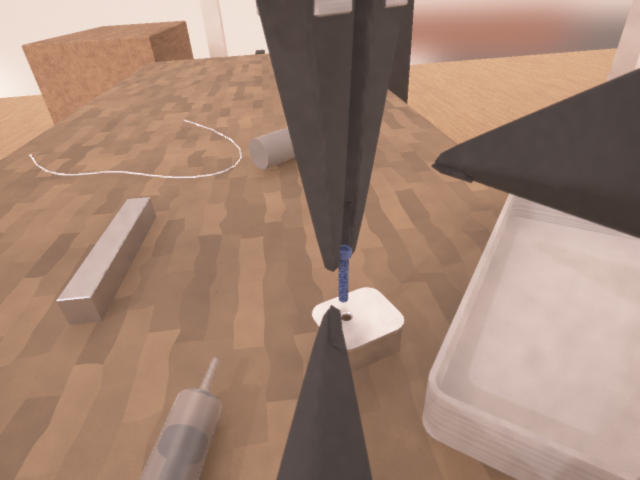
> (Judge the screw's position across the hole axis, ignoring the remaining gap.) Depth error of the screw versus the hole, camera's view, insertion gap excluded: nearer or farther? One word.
farther
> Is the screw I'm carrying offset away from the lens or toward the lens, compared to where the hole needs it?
It's offset away from the lens.
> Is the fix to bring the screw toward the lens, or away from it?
Toward the lens, 7.1 mm.
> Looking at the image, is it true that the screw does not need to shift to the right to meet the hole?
No
